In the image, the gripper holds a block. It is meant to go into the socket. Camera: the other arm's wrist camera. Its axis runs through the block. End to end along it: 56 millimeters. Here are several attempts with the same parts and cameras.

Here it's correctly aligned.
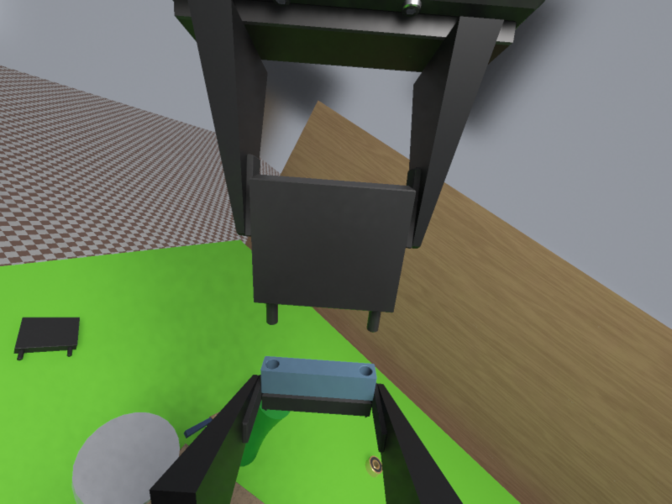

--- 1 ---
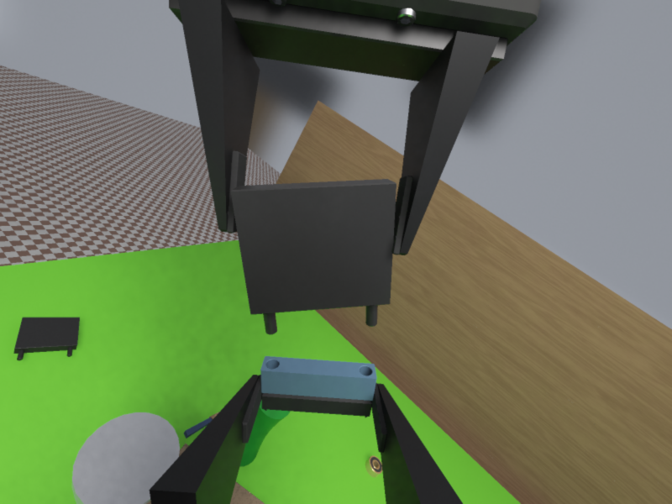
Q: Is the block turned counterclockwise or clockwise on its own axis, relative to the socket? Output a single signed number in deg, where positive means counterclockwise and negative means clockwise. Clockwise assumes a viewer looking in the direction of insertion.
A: 6.1

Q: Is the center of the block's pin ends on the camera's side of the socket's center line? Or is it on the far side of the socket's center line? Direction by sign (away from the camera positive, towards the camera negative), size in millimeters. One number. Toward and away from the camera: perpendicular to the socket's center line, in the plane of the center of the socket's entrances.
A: 0.0
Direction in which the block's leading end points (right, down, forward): [0.03, 0.92, 0.38]
